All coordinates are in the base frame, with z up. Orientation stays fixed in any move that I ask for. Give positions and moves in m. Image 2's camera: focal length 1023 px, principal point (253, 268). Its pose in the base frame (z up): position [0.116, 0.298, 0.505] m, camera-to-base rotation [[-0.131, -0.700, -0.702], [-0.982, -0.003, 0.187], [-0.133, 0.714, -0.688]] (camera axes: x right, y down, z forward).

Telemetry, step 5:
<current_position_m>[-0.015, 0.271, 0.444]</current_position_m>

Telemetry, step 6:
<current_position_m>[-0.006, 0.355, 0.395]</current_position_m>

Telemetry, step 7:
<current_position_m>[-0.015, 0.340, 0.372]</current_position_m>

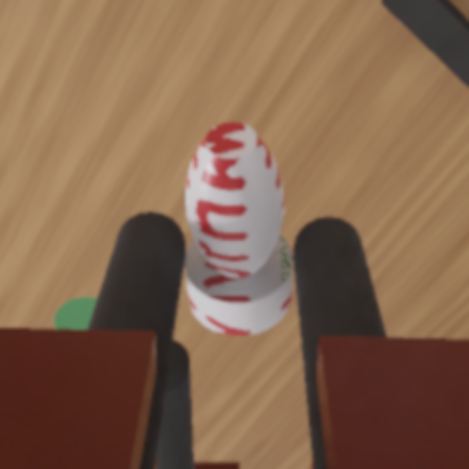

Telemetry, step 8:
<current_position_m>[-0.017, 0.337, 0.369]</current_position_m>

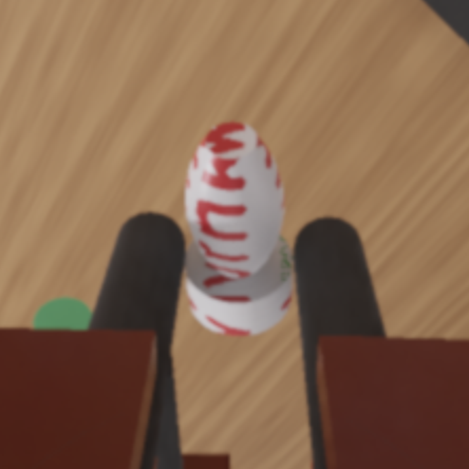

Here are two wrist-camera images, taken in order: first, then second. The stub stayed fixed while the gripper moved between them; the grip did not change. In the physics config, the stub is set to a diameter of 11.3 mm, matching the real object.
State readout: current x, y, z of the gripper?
[-0.017, 0.337, 0.369]
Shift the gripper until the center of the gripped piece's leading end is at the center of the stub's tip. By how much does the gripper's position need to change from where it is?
[0.004, 0.032, 0.011]
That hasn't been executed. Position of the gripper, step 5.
[-0.015, 0.271, 0.444]
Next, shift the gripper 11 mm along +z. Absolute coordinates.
[-0.017, 0.337, 0.380]
